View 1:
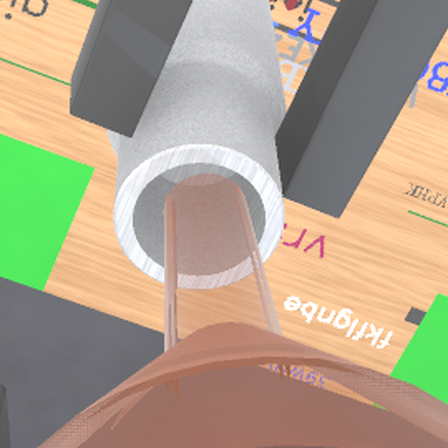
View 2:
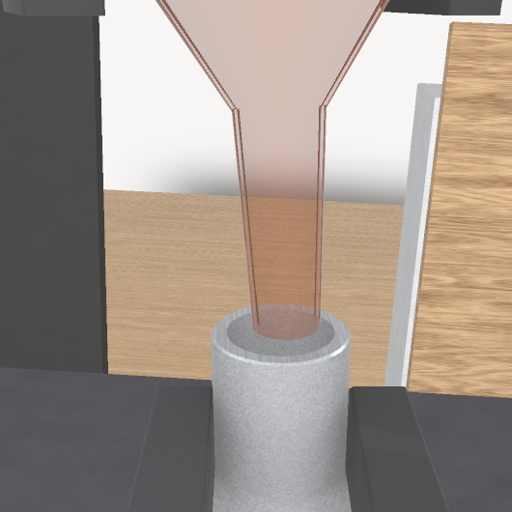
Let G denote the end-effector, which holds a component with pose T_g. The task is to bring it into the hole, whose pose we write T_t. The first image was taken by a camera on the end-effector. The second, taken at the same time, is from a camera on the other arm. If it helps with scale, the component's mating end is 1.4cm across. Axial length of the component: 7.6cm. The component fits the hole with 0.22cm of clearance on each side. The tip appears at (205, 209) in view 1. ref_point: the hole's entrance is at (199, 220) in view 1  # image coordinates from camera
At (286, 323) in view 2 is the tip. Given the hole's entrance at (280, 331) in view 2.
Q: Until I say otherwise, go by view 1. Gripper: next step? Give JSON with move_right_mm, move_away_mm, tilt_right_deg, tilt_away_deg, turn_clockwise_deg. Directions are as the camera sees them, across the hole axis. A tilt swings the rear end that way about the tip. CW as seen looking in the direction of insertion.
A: {"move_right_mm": -0.9, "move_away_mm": 3.7, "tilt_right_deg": -3, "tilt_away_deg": 1, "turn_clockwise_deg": 0}
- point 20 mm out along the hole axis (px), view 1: (201, 306)
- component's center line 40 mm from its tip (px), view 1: (231, 398)
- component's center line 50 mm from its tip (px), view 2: (275, 7)
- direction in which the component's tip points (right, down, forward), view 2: [0.05, 0.93, 0.37]
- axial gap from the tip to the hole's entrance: 3 mm
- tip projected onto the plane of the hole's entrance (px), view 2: (286, 340)
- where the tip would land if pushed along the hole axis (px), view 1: (204, 197)
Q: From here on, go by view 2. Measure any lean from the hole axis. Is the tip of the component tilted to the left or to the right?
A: The tip is tilted to the right.
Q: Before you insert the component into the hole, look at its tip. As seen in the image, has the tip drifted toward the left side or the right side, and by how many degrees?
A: The right side, 2 degrees
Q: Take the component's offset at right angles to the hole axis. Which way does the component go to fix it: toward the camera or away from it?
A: Away from the camera, 4 mm.
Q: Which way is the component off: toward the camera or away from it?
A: Toward the camera, 4 mm.
